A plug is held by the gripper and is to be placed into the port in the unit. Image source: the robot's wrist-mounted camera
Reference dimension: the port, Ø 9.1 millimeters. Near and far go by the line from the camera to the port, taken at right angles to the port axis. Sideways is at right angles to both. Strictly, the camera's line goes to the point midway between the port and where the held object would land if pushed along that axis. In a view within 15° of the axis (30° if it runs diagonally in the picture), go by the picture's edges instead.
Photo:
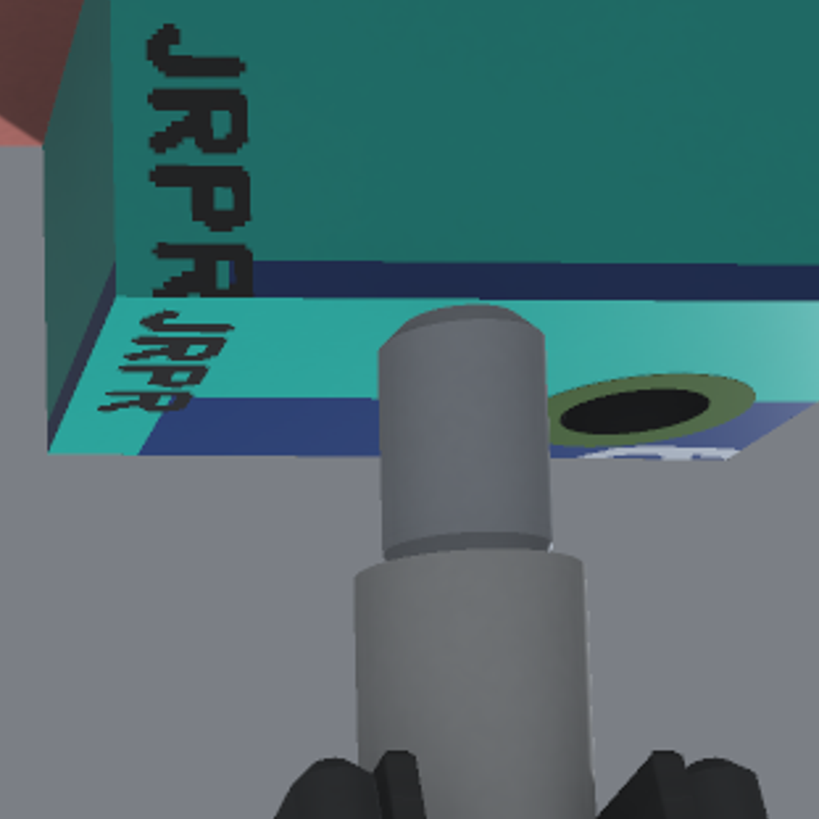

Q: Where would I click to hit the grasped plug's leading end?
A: (459,324)
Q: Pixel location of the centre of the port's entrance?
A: (633,411)
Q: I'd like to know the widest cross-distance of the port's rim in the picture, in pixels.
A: 152 px
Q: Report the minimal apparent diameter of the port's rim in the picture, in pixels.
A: 42 px
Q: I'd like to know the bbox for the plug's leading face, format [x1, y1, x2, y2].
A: [401, 304, 518, 343]
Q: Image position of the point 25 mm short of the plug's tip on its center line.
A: (474,778)
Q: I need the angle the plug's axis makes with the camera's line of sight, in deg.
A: 71°
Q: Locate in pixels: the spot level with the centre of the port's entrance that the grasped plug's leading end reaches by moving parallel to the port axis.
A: (457,285)
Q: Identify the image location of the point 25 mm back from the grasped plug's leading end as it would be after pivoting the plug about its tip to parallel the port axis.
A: (483,776)
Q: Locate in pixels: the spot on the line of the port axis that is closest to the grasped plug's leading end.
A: (635,445)
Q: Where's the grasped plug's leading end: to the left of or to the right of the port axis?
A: Left
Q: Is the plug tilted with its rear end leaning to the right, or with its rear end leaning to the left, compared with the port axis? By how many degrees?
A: Left, 1°
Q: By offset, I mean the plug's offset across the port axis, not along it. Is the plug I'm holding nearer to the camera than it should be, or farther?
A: It's nearer than it should be.
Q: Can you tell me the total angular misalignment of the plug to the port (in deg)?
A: 2°
